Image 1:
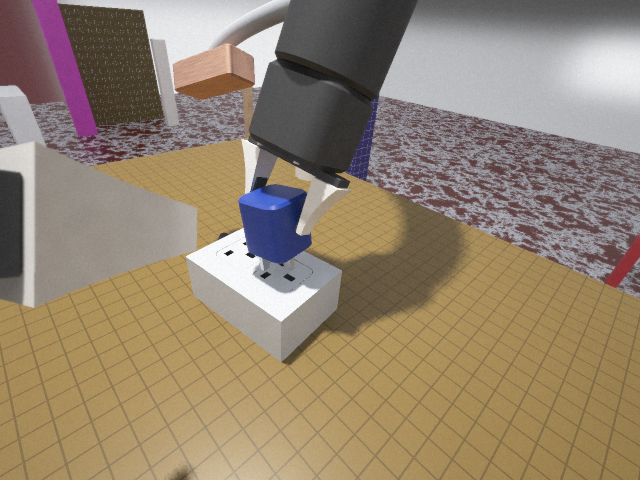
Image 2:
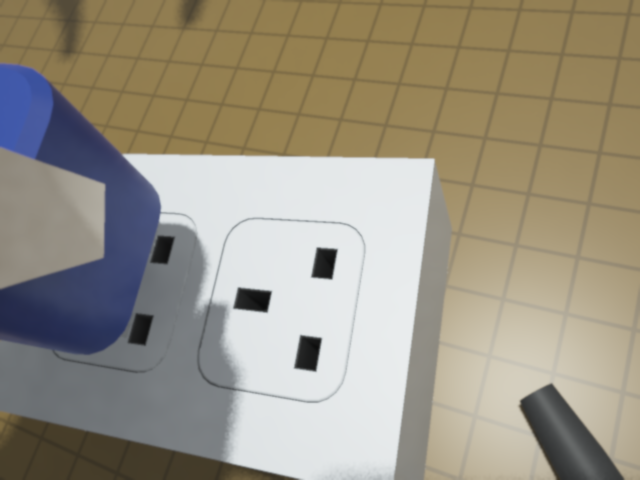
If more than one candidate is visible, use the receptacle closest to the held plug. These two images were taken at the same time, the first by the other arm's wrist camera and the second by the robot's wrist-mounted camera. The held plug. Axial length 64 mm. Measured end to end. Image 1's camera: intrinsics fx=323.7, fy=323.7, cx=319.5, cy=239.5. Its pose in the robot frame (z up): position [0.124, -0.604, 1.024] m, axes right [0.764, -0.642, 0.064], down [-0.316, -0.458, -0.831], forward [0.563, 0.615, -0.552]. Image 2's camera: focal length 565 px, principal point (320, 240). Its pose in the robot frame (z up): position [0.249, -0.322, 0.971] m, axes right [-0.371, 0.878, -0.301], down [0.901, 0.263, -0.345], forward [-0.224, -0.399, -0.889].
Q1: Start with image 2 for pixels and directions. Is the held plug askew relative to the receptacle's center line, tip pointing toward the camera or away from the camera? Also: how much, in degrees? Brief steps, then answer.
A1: Tip at (103, 276)
10 mm back along its center line: (82, 265)
If it were straight, that would be at (77, 265)
The difference has a component of 4.8 px toward the camera
At about 3.12 px/mm, that's 4.8 / 3.12 = 1.5 mm
Its back end leans asin(1.5 / 10) = 9° that way, so its tip points away from the camera
Answer: Away, 9°
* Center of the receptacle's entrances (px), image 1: (282, 273)
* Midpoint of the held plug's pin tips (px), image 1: (282, 266)
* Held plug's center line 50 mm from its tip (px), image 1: (275, 211)
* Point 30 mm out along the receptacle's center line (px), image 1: (282, 244)
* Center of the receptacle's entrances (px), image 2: (122, 285)
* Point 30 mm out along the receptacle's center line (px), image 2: (41, 248)
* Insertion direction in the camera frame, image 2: [0.30, 0.34, 0.89]
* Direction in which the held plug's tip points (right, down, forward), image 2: [0.15, 0.33, 0.93]
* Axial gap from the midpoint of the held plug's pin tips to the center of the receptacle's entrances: 8.1 mm
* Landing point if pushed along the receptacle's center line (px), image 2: (122, 285)
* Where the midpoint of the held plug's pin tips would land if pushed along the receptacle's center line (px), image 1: (282, 273)
